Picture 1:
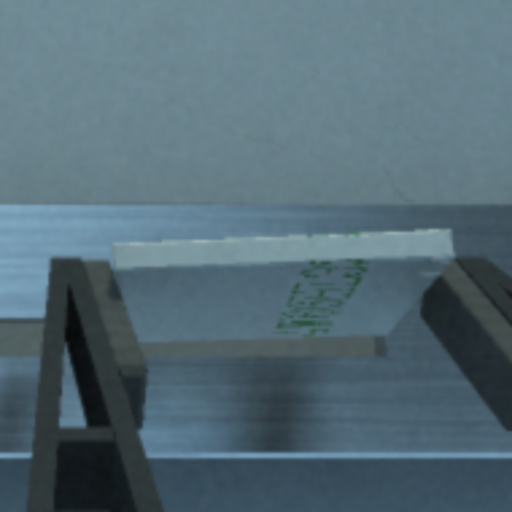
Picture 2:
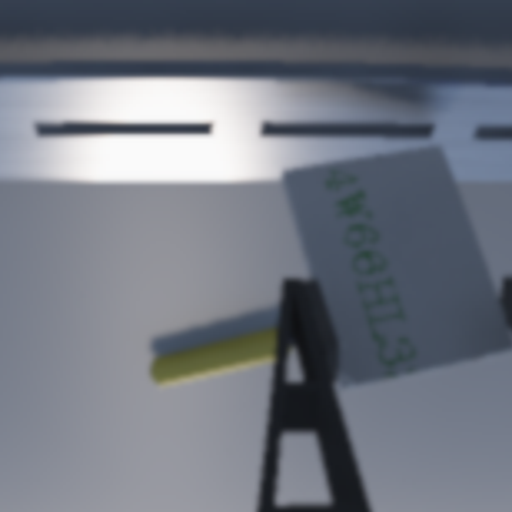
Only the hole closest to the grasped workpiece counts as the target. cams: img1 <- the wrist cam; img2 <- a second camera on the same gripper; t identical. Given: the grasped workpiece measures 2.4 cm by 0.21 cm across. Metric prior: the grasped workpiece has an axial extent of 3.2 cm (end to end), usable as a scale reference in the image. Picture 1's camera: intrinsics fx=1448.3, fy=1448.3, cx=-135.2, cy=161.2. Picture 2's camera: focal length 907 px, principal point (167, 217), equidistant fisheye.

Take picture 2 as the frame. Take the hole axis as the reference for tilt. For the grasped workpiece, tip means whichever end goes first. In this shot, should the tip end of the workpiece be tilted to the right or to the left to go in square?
It should be tilted to the right.

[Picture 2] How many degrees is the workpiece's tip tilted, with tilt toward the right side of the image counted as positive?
-10°

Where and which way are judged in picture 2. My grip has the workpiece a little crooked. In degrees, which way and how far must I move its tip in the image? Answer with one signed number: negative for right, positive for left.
-10°

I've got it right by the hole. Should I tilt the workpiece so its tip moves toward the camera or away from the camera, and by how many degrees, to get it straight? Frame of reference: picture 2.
Tip away from the camera, 3°

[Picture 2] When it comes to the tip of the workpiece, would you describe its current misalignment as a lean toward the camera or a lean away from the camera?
Toward

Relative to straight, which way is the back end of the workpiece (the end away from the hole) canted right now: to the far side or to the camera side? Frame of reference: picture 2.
Far side

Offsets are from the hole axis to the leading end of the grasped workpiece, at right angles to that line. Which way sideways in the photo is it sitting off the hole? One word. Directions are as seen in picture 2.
right

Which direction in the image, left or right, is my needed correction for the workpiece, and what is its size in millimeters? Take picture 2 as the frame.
Left, 1.4 mm

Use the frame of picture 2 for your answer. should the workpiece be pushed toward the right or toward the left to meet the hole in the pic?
toward the left
